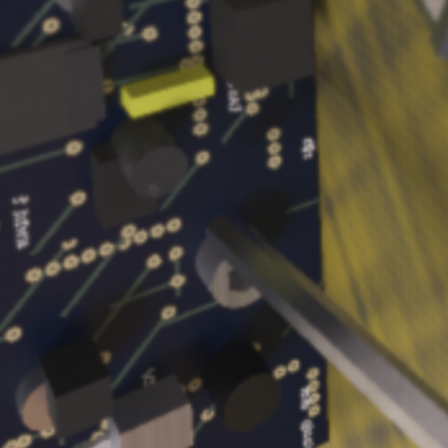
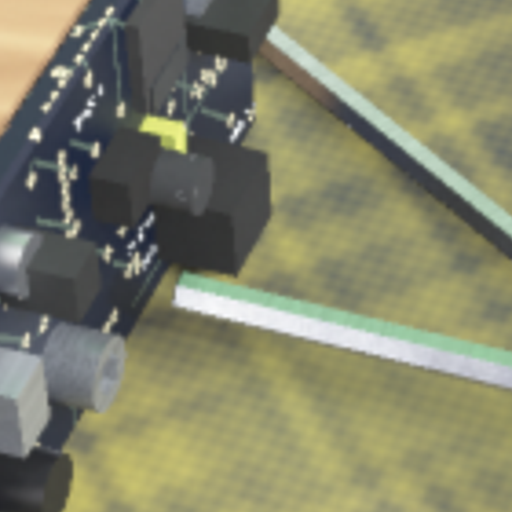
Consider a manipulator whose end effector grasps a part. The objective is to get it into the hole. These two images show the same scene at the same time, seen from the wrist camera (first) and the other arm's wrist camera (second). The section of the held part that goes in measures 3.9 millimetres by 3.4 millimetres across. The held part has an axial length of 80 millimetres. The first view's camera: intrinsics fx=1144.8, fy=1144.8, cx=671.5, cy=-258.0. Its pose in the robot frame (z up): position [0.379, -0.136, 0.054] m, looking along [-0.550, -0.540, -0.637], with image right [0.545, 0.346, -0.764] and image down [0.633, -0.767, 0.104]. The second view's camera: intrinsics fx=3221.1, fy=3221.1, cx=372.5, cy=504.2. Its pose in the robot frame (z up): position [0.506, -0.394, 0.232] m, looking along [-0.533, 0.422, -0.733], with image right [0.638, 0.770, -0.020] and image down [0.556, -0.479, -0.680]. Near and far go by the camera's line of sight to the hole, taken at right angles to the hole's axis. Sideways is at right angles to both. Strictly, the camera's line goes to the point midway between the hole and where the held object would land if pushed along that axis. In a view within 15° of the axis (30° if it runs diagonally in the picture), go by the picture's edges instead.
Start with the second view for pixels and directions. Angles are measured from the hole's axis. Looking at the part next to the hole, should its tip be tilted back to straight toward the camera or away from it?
Its tip should be tilted back away from the camera.

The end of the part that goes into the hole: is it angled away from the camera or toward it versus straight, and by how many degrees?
Toward the camera, 6°

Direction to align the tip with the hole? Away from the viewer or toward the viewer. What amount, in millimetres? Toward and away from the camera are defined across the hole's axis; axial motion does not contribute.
3.8 mm toward

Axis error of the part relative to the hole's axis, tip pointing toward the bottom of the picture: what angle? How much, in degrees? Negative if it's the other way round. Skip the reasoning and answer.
0

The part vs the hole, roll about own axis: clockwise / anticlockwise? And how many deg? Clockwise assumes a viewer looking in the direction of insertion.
0°

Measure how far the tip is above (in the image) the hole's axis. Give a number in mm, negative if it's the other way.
9.4
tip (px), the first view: [220, 228]
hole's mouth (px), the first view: [245, 275]
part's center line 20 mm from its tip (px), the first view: [304, 305]
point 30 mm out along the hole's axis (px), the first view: [356, 427]
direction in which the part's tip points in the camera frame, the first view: [-0.70, -0.08, 0.71]
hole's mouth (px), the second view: [109, 374]
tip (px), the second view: [177, 291]
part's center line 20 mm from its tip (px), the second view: [374, 338]
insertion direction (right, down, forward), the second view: [-0.94, -0.24, 0.25]
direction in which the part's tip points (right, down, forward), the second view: [-0.96, -0.24, 0.15]
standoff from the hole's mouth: 3.5 mm
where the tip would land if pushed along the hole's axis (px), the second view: [144, 283]
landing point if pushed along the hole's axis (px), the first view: [210, 214]

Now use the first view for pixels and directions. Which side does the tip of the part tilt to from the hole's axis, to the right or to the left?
left

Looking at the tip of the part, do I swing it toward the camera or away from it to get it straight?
Toward
